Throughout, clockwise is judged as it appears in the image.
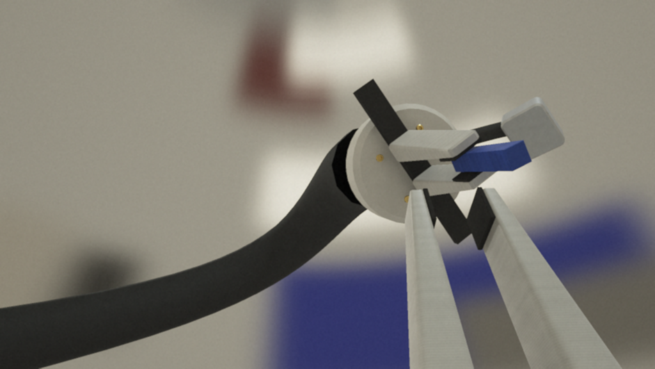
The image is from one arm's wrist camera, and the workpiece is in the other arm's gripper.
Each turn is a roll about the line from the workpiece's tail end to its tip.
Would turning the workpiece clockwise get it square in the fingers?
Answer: no
